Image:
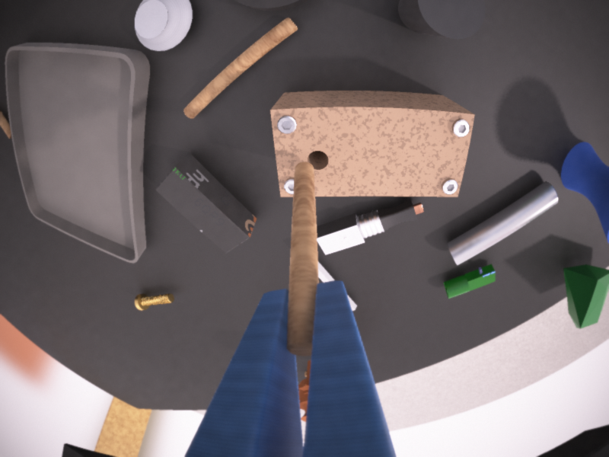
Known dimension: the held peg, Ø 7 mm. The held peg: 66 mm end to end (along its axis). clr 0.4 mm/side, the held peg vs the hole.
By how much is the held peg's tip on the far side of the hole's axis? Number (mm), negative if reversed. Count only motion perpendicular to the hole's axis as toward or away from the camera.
2.5

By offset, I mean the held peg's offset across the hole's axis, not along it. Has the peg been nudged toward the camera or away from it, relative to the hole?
Away from it

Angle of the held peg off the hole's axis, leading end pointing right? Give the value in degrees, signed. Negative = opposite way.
-5.0

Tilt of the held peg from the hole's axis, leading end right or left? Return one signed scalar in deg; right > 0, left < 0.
-5.0

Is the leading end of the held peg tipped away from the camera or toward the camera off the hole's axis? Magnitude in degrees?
toward, 6.3°
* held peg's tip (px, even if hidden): x=304, y=169
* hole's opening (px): x=317, y=160
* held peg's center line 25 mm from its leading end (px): x=304, y=215
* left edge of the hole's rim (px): x=307, y=159
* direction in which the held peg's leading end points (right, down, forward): [0.00, -0.68, 0.73]
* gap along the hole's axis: 3.6 mm
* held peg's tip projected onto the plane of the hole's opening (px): x=305, y=164
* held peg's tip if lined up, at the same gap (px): x=317, y=164
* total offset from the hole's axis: 5.2 mm
